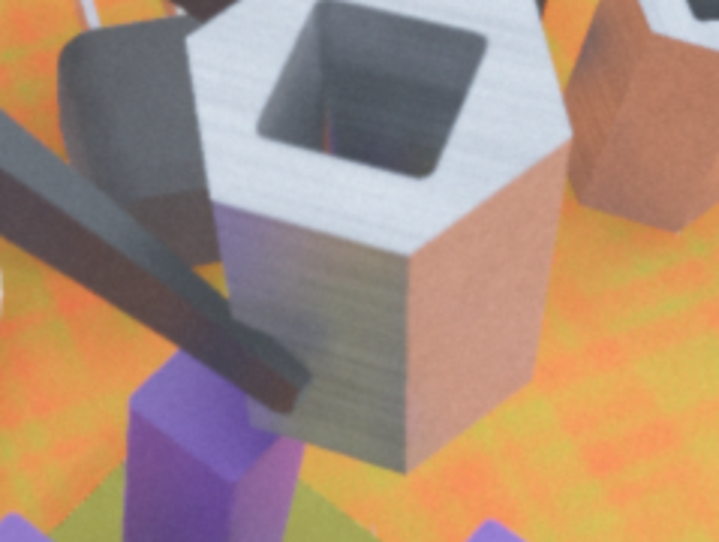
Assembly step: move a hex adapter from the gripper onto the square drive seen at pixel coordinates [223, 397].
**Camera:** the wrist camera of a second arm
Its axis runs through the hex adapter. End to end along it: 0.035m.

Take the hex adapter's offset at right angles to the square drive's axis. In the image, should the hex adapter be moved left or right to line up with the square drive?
Left
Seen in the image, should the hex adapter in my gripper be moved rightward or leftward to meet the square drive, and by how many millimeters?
Leftward, 12.1 mm
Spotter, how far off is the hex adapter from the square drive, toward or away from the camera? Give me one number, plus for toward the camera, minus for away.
-6.9 mm
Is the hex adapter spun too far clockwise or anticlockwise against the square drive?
anticlockwise
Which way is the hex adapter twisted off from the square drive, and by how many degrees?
Counterclockwise, 17°
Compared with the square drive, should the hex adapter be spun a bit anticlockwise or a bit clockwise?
clockwise
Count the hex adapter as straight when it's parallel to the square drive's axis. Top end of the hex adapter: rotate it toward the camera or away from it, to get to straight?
Away
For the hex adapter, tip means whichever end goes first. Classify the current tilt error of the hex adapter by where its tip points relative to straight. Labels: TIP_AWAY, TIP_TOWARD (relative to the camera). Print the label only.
TIP_AWAY
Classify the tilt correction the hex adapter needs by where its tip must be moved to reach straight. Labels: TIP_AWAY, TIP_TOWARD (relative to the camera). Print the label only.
TIP_TOWARD
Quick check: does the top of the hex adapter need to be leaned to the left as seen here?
No.
